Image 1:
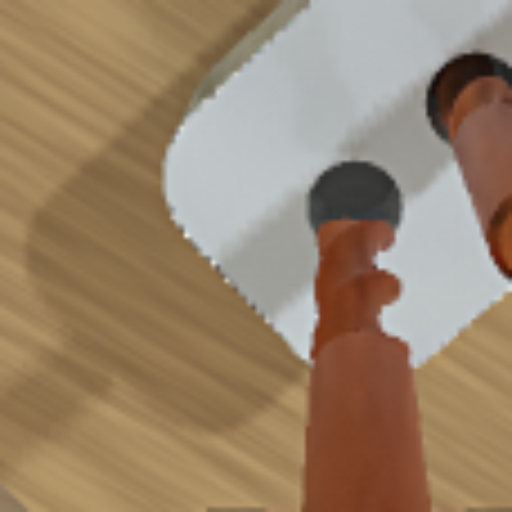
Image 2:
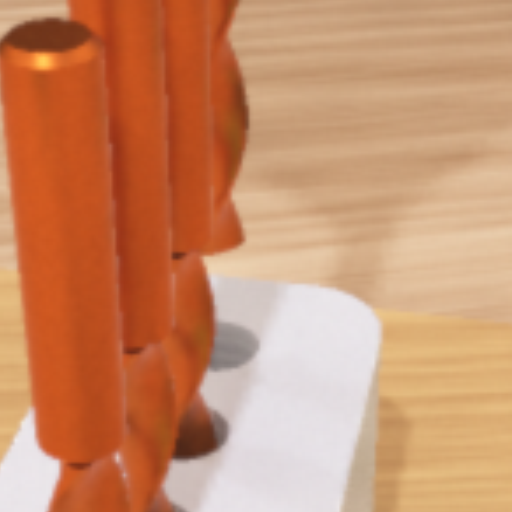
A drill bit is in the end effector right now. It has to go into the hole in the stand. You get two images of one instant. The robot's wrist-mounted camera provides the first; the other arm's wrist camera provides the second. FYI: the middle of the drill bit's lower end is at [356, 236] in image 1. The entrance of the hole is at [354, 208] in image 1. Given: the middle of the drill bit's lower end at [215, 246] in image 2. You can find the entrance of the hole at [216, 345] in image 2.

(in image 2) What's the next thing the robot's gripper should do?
It's lined up and straight, so slide it straight in.
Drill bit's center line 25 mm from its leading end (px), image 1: [358, 298]
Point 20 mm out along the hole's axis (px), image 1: [357, 249]
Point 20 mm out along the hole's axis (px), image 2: [213, 212]
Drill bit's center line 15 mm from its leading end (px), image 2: [213, 138]
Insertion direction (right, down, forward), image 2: [-0.02, 0.82, 0.57]
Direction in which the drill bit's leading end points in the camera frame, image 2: [-0.03, 0.83, 0.56]
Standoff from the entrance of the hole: 15.2 mm
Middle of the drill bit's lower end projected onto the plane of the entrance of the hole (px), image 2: [217, 346]
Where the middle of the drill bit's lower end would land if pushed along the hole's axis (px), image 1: [354, 206]
